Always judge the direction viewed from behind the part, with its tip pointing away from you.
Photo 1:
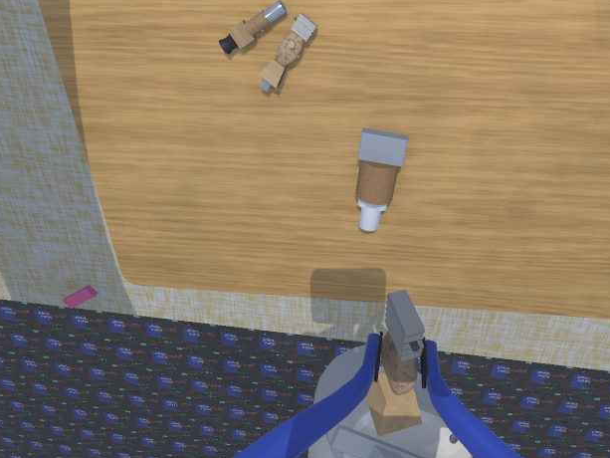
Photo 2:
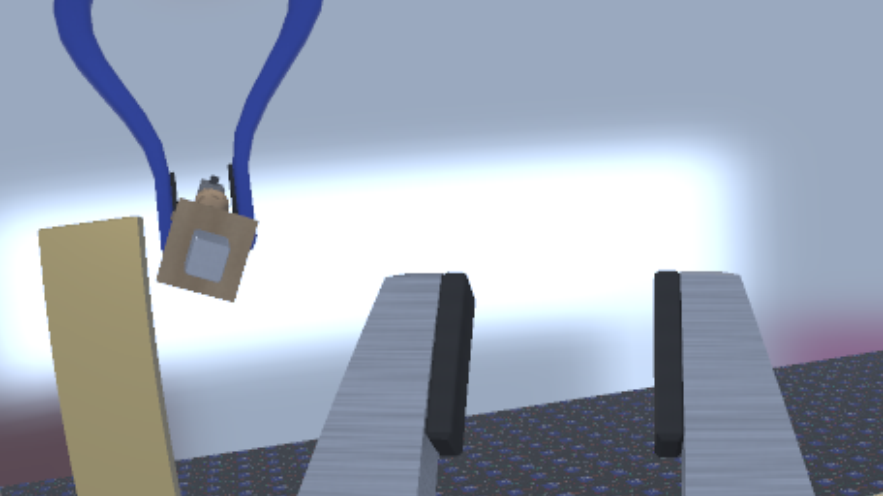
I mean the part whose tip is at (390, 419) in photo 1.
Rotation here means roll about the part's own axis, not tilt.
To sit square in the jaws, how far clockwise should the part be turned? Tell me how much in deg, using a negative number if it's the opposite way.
24
